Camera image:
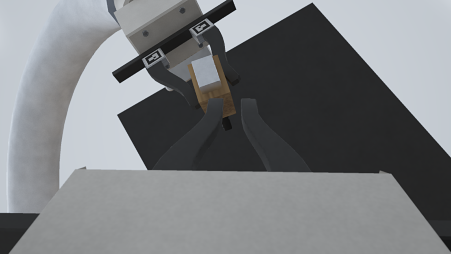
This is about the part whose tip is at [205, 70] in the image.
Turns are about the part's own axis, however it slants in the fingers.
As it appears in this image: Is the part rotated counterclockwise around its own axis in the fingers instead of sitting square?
no

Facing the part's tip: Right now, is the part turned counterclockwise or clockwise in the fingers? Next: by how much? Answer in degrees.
15° clockwise

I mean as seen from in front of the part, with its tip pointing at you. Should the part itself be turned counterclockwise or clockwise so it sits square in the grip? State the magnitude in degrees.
15° counterclockwise

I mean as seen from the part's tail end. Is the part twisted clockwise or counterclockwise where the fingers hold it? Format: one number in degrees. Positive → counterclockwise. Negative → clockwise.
15
